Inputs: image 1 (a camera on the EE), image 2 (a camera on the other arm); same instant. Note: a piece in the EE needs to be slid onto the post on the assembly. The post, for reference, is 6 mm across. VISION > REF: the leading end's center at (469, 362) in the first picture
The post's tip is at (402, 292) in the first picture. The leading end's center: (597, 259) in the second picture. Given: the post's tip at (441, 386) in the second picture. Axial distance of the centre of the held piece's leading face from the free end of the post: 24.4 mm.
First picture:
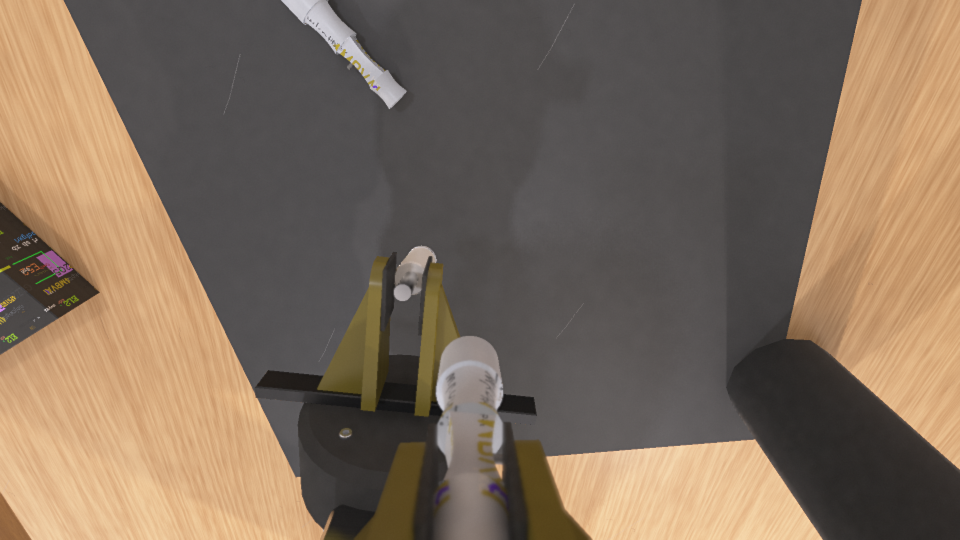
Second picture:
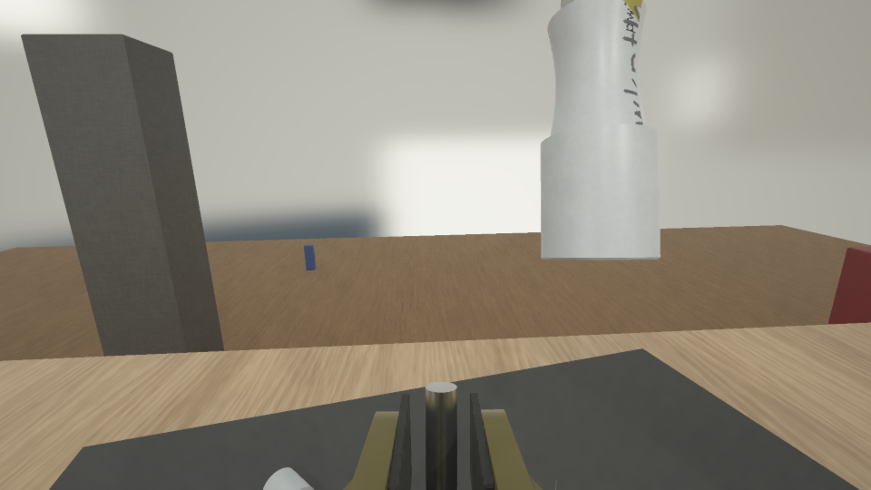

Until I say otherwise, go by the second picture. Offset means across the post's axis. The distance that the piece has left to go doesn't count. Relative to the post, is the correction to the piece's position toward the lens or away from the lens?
Away from the lens

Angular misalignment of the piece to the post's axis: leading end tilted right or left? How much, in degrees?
0.0 degrees
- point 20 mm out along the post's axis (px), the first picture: (392, 309)
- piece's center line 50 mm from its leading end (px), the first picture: (470, 468)
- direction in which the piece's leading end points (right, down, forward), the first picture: [-0.04, -0.20, 0.98]
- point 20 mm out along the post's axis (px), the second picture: (440, 281)
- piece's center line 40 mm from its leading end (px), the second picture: (594, 10)
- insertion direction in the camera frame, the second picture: [0.00, 1.00, -0.02]
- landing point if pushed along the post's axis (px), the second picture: (599, 413)
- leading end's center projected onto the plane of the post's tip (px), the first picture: (469, 335)

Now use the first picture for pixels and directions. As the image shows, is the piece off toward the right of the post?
Yes

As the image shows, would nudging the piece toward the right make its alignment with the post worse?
Yes
